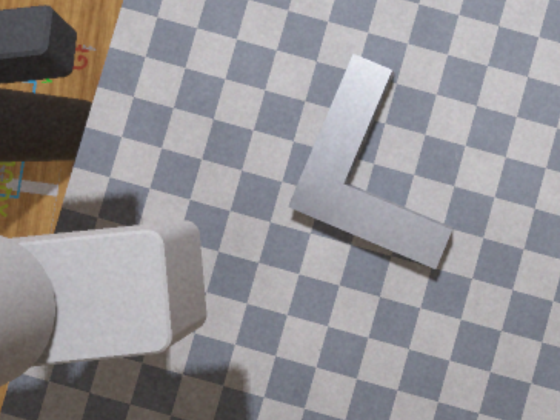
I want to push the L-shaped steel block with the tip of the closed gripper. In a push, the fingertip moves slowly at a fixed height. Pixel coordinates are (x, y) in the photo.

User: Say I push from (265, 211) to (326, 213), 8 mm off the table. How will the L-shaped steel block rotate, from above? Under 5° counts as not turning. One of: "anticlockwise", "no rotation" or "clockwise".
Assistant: anticlockwise
